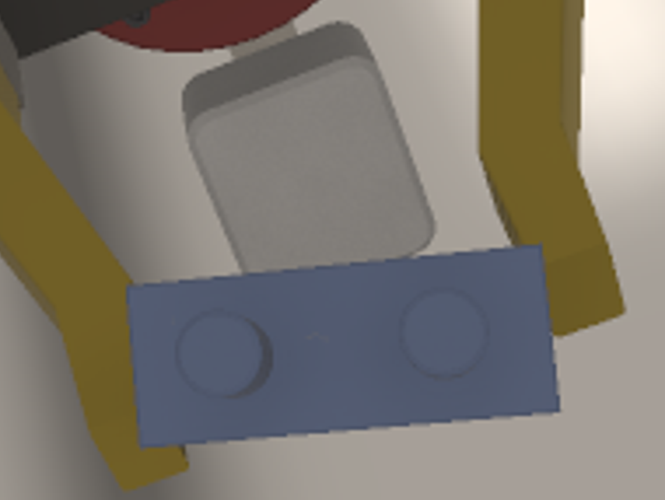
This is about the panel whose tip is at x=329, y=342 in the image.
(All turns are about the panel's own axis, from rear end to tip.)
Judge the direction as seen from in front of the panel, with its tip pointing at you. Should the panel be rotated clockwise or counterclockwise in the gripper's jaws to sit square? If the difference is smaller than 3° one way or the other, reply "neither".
counterclockwise
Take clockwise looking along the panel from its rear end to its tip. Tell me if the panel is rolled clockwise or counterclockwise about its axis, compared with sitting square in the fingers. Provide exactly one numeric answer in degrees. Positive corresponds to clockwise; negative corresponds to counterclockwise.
-15
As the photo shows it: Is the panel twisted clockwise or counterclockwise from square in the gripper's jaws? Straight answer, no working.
clockwise
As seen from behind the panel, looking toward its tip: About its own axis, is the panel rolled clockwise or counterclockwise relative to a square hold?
counterclockwise
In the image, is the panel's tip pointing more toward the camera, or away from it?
toward
